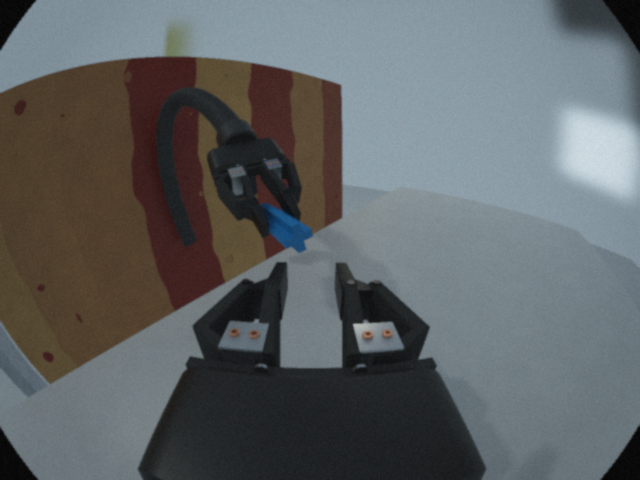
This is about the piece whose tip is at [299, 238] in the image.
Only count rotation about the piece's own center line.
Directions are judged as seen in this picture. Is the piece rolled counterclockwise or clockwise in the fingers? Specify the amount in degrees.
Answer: 7 degrees counterclockwise

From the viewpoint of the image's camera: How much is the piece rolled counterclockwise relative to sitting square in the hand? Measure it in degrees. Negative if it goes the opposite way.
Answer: 7
